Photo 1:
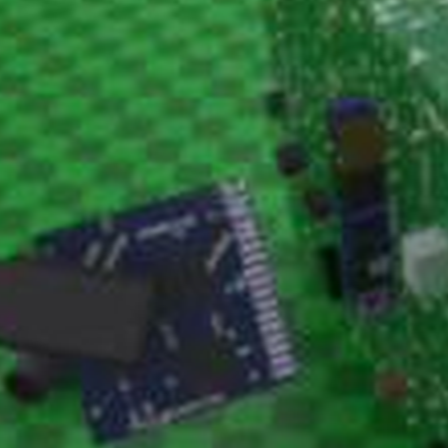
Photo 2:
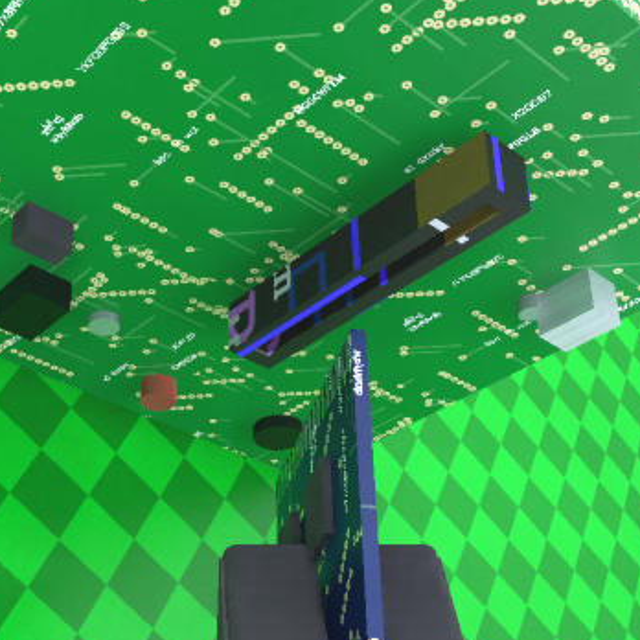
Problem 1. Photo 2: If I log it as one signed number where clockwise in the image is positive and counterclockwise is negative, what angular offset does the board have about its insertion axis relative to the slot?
-30°
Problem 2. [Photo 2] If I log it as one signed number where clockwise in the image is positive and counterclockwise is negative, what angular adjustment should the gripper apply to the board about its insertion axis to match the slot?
30°
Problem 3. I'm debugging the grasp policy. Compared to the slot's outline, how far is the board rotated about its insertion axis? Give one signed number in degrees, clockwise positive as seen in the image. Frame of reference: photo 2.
-30°
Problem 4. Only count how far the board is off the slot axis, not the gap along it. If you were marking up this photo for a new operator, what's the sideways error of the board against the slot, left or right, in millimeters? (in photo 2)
Left, 6.6 mm
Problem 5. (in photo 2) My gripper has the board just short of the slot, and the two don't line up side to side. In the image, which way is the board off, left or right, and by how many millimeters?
Left, 6.6 mm
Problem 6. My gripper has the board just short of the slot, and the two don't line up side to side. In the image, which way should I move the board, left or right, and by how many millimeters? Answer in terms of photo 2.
Right, 6.6 mm
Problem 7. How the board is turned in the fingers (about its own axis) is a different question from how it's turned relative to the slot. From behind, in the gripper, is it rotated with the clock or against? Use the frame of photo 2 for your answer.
with
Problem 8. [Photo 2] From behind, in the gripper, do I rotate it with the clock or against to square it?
against
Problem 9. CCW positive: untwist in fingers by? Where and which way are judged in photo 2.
+8°
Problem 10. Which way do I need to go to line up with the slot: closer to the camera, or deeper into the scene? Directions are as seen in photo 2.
Closer to the camera.
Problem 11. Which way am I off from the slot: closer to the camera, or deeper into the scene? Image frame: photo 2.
Deeper into the scene.
